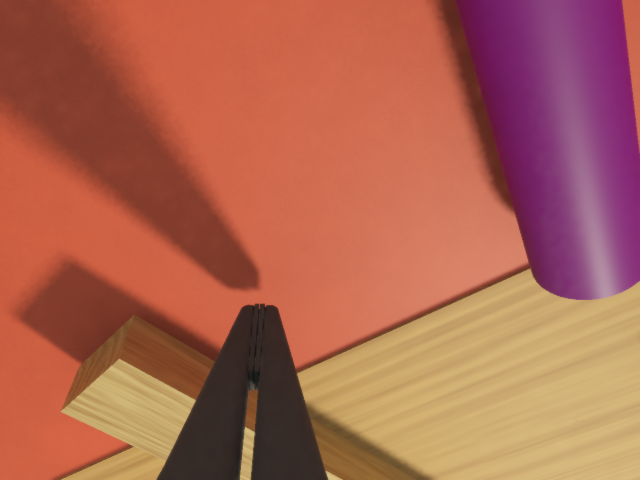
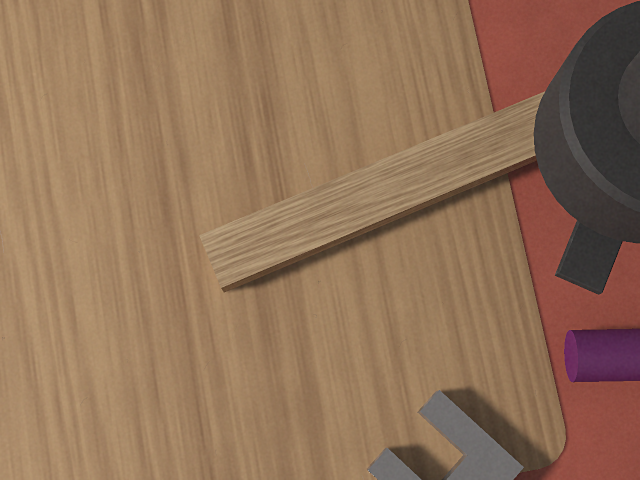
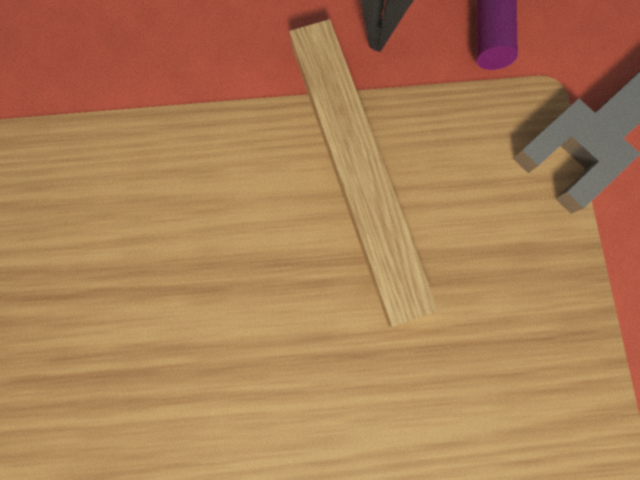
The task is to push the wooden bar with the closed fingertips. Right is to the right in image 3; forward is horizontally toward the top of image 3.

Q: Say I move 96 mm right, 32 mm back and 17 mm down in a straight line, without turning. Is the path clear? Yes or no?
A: No
